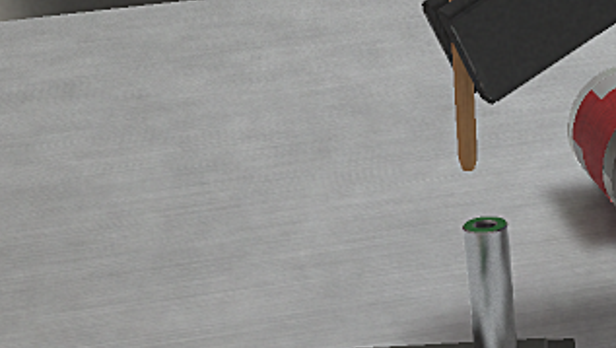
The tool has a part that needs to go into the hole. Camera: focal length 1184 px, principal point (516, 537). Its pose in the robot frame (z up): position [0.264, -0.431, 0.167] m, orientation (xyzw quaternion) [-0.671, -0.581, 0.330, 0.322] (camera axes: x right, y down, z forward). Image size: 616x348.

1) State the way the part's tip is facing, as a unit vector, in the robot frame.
[-0.02, -0.04, -1.00]
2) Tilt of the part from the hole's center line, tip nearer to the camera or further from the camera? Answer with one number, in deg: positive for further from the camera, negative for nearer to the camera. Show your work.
Tip at (468, 168)
20 mm back along its center line: (464, 90)
If it were straight, that would be at (461, 90)
The difference has a component of 0.4 px nearer to the camera
At about 1.05 px/mm, that's 0.4 / 1.05 = 0.4 mm
Its tail end leans asin(0.4 / 20) = 1° that way, so its tip points further from the camera
Answer: +1
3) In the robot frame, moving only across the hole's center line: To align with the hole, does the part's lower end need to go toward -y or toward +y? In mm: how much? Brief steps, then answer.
Move to the right ≈ 3.1 mm, along [0.05, 1.00, 0.00]
Move further from the camera ≈ -0.8 mm, along [-1.00, 0.05, 0.00]
y: 3.1 × 1.0 + -0.8 × 0.05 = 3.1 mm
Answer: 3.1 mm +y
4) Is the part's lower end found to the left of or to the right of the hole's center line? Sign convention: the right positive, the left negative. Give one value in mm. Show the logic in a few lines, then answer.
Tip at (468, 168), hole at (485, 224)
Gap along the axis ≈ 15.0 mm
Pushed straight in, it lands at (473, 224)
Its miss has a component of 11.5 px to the left
Scale that way ≈ 3.72 px/mm
Offset = 11.5 / 3.72 = 3.1 mm
Answer: -3.1
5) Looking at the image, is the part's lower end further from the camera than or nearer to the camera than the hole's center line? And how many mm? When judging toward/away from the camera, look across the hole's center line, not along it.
0.8 mm further
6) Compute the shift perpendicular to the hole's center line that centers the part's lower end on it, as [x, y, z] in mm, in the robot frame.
[1.0, 3.1, 0.0]
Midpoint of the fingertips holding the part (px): (455, 54)
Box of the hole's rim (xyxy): [475, 220, 495, 227]
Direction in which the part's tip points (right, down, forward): [0.03, 0.81, 0.59]
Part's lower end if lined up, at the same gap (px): (480, 168)
